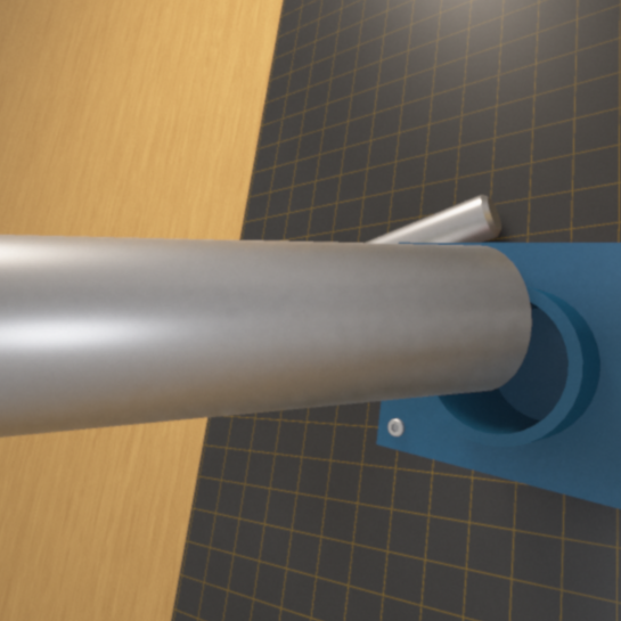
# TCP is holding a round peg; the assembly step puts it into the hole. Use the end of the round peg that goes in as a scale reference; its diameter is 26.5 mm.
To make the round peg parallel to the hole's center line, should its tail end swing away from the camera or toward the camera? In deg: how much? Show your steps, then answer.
If it were straight, the round peg would be seen about 23° from end-on
It's seen about 50° from end-on
Its tail end leans 50 - 23 = 27° away from the camera, so its tip points toward the camera
Answer: 27 degrees toward
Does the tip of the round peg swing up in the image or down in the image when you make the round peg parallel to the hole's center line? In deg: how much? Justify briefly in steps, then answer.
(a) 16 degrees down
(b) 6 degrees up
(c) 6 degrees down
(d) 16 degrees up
Tip at (476, 318)
50 mm back along its center line: (210, 328)
If it were straight, that would be at (304, 292)
The difference has a component of 40.1 px down in the image
At about 7.41 px/mm, that's 40.1 / 7.41 = 5.4 mm
Its tail end leans asin(5.4 / 50) = 6° that way, so its tip points up in the image
Answer: c
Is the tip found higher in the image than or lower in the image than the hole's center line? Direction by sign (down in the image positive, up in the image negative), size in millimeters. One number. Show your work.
Tip at (476, 318), hole at (493, 363)
Gap along the axis ≈ 13.2 mm
Pushed straight in, it lands at (503, 322)
Its miss has a component of 41.5 px up in the image
Scale that way ≈ 4.97 px/mm
Offset = 41.5 / 4.97 = 8.4 mm
Answer: -8.4
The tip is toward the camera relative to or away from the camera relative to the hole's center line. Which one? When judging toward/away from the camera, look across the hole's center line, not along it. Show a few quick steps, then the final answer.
Tip at (476, 318), hole at (493, 363)
Gap along the axis ≈ 13.2 mm
Pushed straight in, it lands at (503, 322)
Its miss has a component of 6.5 px toward the camera
Scale that way ≈ 4.91 px/mm
Offset = 6.5 / 4.91 = 1.3 mm
Answer: Toward
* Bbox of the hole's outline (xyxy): [429, 293, 568, 434]
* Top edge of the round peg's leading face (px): (475, 246)
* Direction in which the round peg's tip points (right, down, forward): [0.92, -0.03, 0.39]
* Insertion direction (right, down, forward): [0.65, 0.06, 0.76]
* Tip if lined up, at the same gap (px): (466, 363)
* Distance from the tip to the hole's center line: 8.5 mm
